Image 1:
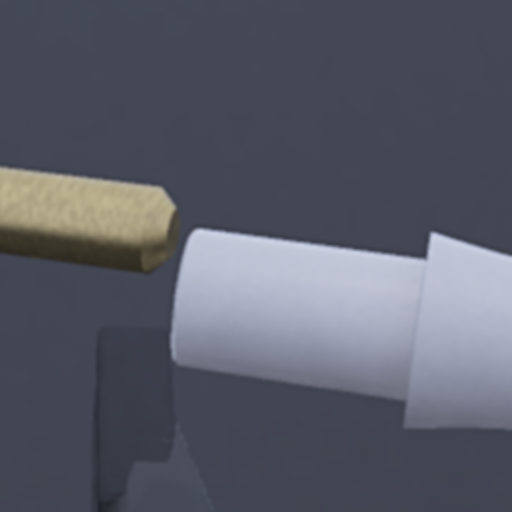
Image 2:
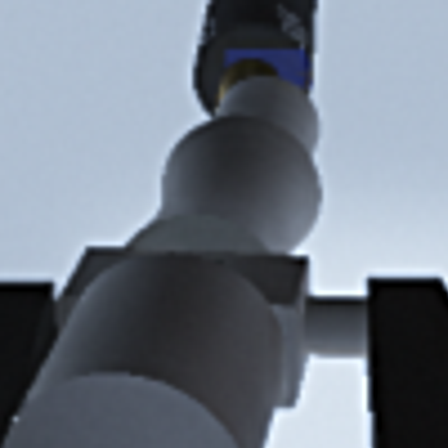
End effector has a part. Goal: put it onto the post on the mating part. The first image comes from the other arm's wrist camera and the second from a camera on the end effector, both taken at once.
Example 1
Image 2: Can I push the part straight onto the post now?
Not yet. Swing the part's tail end 6 degrees right and 2 degrees farther from the camera, pivoting on its leading end. Move the part 2 mm left and 5 mm farther from the camera. Then slide it straight on.
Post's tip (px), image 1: (173, 233)
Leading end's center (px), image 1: (185, 296)
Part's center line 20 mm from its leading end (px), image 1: (427, 332)
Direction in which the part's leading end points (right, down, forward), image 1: [-0.96, -0.14, 0.22]
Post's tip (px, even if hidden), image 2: (242, 153)
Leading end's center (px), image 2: (268, 125)
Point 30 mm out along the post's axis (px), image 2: (225, 280)
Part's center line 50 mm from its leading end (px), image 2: (186, 330)
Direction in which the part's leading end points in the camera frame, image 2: [0.11, -0.41, 0.90]
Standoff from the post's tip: 2 mm
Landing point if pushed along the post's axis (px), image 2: (268, 118)
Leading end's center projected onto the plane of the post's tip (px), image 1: (162, 293)
